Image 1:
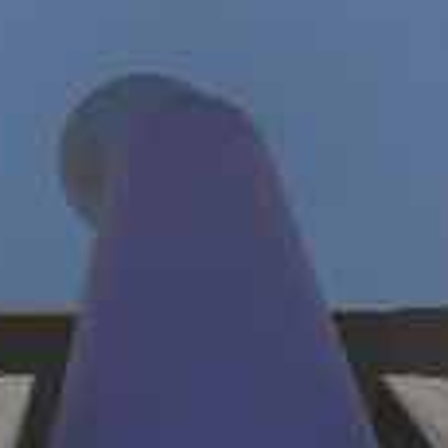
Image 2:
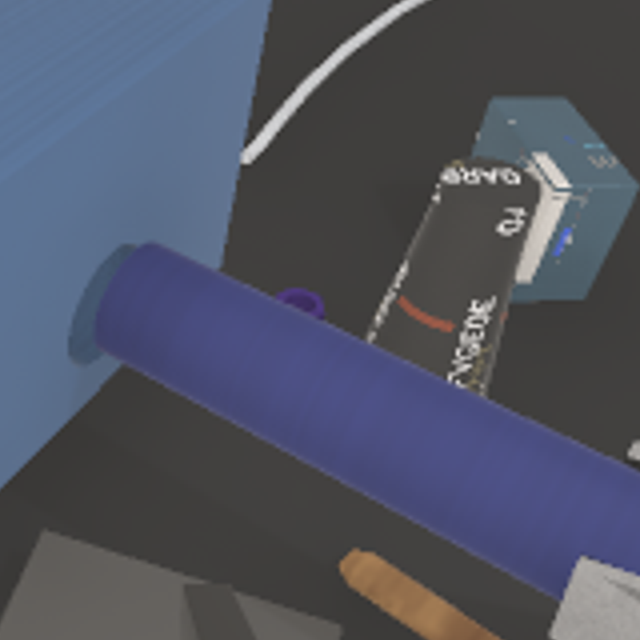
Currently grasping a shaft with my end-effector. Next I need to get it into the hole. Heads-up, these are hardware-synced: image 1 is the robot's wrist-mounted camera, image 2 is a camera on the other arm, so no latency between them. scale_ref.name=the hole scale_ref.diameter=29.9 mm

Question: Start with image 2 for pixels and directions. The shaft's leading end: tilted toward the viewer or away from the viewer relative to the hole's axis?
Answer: away
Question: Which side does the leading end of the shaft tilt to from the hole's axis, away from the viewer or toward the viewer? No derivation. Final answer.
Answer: away
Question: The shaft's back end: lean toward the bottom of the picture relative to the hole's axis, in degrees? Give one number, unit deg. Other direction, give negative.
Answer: 2
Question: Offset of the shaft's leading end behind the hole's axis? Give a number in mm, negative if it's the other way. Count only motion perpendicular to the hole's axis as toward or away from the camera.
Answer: 6.9
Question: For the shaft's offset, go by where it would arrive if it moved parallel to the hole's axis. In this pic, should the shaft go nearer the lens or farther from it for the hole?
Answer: Nearer
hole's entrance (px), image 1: [145, 161]
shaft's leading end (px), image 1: [191, 174]
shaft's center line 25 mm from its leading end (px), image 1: [194, 215]
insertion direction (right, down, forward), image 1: [-0.01, -0.24, 0.97]
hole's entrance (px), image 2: [106, 305]
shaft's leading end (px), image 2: [129, 297]
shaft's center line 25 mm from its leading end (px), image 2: [225, 346]
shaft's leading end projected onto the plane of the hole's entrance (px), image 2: [124, 294]
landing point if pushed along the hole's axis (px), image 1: [190, 172]
